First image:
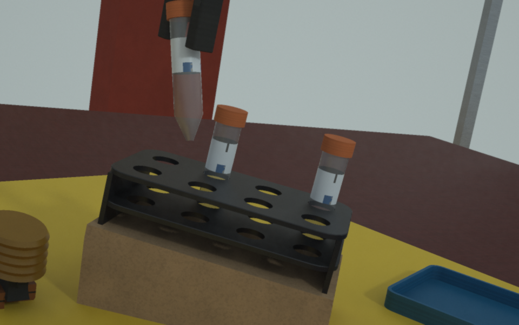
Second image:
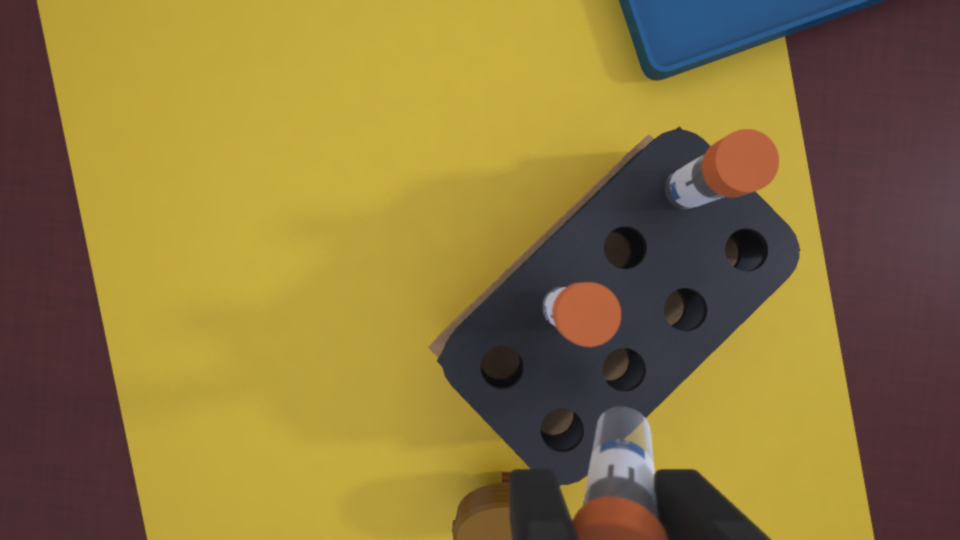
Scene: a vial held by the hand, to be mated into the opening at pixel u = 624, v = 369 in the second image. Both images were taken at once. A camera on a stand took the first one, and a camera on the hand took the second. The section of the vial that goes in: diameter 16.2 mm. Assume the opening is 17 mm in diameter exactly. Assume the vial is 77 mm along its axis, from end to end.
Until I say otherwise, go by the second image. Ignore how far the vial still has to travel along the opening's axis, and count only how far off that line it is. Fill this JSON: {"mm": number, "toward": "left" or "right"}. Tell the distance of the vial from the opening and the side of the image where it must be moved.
{"mm": 7.5, "toward": "right"}

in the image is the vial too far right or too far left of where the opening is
too far left

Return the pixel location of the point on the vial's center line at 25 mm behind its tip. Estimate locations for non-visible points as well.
[622, 446]

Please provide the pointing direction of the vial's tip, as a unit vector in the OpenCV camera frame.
[0.31, -0.10, 0.95]

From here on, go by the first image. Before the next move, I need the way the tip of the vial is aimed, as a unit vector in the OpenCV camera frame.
[0.04, 1.00, 0.04]

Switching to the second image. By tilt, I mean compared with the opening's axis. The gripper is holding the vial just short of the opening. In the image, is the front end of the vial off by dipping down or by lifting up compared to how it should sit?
up

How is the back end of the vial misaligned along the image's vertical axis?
Tilted down

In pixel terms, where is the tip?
[624, 413]

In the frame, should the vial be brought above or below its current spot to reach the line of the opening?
Above

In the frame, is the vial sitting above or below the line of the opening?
Below

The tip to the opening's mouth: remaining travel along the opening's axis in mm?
24.3 mm

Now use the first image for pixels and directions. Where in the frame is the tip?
[189, 140]

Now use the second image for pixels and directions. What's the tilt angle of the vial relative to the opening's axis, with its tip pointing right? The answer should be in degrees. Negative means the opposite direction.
18

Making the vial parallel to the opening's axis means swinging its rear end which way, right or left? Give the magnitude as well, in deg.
18° right

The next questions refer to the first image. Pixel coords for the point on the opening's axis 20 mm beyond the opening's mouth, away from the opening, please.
[210, 153]

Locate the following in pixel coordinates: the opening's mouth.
[202, 186]

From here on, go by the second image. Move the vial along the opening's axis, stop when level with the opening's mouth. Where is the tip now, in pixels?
[605, 396]

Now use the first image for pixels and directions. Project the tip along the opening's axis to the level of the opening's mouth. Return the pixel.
[180, 181]

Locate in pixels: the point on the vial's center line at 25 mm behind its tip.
[187, 96]

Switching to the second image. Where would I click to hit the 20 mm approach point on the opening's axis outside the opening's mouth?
[641, 380]

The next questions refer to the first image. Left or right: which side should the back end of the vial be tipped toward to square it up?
Right

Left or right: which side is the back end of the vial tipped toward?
Left

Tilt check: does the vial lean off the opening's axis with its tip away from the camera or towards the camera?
Towards

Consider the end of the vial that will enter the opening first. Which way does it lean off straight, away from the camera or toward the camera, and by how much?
Toward the camera, 11°
